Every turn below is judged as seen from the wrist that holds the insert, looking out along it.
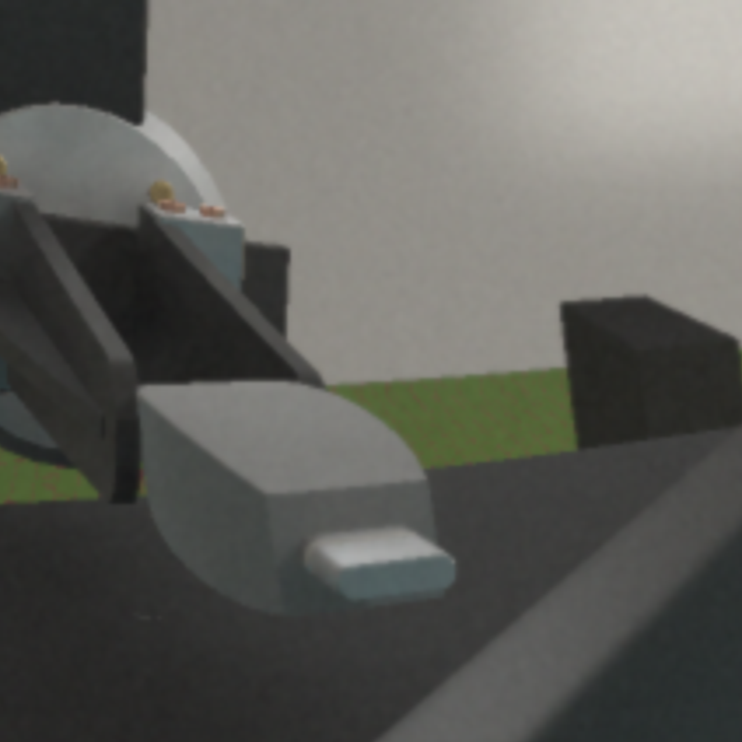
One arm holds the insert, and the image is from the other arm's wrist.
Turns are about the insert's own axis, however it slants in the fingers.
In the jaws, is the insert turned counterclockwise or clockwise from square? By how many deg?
Clockwise, 7 degrees
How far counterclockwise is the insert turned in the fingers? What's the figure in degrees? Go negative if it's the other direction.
-7
